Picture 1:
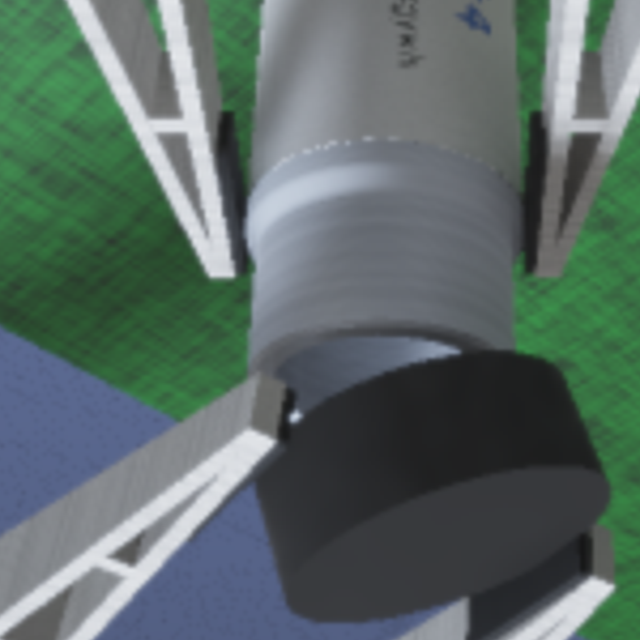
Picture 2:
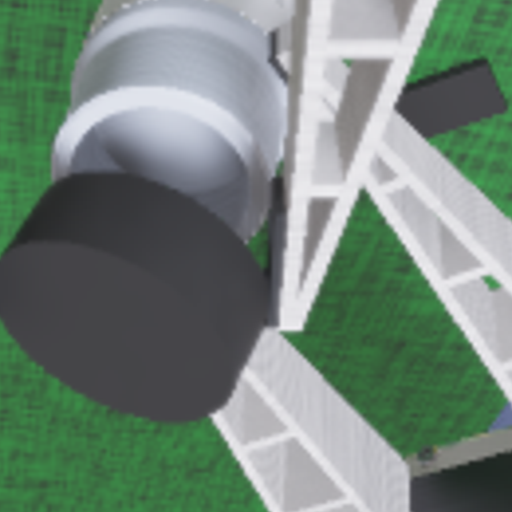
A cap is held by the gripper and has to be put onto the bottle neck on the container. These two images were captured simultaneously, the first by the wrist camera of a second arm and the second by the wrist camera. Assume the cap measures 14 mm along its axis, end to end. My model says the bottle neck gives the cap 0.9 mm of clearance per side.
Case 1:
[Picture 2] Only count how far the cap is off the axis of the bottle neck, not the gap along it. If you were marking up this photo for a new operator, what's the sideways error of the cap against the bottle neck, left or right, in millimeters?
Right, 2 mm
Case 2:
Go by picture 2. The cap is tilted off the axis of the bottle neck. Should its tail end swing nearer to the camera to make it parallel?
yes
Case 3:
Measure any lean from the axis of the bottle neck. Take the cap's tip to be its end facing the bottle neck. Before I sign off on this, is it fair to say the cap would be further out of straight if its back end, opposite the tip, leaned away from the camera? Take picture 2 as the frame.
Yes
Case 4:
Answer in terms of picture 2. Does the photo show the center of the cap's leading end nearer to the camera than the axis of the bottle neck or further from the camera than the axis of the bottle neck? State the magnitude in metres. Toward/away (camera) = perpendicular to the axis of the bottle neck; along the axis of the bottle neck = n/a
0.007 m further
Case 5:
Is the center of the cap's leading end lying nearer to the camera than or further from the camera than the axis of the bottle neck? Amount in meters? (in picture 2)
0.007 m further
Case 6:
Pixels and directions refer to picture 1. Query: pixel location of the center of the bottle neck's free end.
(382, 387)
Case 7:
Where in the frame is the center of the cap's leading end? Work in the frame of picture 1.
(412, 437)
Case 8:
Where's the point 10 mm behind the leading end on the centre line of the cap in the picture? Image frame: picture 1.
(440, 517)
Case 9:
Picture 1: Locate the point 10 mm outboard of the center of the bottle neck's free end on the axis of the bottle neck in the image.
(380, 464)
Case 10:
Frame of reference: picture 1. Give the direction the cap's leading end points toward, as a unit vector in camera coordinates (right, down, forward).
[-0.31, -0.80, 0.52]
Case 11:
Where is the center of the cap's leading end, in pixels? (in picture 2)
(151, 265)
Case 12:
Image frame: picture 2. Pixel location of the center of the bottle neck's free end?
(159, 185)
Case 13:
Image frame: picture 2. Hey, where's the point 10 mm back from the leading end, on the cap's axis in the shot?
(121, 316)
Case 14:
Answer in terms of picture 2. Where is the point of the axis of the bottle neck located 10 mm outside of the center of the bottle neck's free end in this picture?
(147, 227)
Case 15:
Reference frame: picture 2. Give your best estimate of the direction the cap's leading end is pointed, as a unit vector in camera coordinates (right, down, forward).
[0.39, -0.72, 0.58]
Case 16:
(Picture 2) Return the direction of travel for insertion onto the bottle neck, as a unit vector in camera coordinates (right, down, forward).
[0.15, -0.64, 0.76]
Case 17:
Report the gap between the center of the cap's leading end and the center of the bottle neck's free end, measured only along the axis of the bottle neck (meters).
0.009
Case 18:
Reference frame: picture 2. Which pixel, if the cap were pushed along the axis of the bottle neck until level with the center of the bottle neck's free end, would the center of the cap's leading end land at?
(162, 226)
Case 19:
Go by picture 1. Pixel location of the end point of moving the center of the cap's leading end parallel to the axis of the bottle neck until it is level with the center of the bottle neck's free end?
(413, 363)
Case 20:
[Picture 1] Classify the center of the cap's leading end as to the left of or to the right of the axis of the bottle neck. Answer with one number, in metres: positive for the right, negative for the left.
0.004
